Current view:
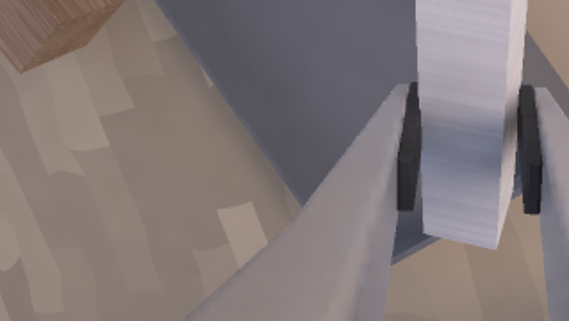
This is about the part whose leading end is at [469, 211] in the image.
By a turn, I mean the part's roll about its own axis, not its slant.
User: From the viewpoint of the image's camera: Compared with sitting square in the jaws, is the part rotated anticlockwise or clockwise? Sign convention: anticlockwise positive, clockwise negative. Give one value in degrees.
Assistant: -13.4
